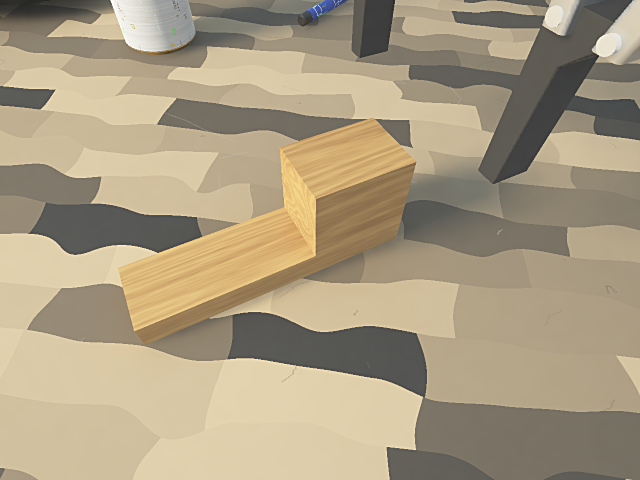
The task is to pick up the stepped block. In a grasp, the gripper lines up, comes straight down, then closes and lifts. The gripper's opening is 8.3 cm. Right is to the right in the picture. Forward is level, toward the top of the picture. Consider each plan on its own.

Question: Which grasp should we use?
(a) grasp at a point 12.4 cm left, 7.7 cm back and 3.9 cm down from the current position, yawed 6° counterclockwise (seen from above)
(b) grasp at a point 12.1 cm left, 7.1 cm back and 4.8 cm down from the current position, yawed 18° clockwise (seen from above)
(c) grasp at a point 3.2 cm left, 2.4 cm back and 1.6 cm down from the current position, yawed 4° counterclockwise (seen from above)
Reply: (c)
